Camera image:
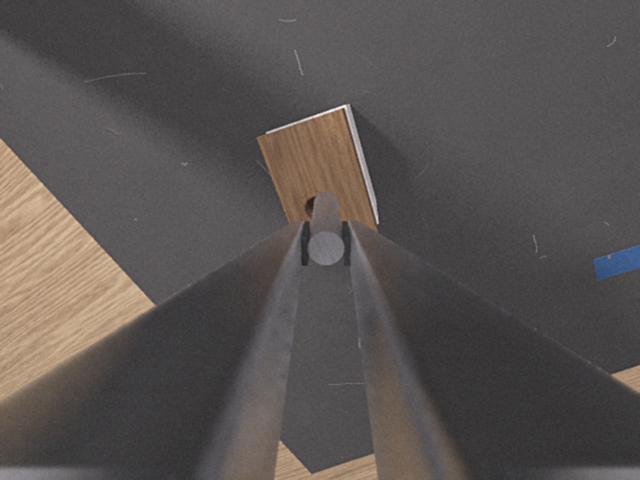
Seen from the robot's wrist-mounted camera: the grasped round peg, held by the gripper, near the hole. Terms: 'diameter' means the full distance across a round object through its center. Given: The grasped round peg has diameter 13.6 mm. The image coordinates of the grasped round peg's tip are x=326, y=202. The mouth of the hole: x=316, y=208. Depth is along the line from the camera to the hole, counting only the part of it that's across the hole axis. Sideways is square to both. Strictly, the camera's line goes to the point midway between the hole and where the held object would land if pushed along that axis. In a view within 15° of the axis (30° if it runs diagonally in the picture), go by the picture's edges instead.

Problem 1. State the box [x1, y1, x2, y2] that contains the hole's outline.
[304, 197, 328, 220]
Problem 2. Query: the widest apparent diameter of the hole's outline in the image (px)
24 px
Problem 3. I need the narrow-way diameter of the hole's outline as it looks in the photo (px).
23 px
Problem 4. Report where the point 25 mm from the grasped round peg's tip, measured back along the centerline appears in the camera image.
x=326, y=214
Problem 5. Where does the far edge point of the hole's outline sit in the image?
x=312, y=219
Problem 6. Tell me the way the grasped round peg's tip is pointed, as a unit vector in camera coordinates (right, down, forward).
[0.00, -0.34, 0.94]
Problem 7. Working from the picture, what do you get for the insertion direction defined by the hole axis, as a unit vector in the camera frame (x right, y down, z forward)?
[0.10, -0.39, 0.92]
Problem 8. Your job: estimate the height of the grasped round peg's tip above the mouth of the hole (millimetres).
14.4 mm
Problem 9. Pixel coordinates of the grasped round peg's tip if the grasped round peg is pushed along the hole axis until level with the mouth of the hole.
x=328, y=196
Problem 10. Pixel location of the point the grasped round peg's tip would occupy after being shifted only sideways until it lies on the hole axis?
x=313, y=216
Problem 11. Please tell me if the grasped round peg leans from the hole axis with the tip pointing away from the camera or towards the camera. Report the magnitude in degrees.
Away, 4.9°
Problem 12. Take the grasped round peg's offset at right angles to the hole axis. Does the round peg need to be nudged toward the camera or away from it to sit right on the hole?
Away from it
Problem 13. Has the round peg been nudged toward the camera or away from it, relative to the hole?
Toward it
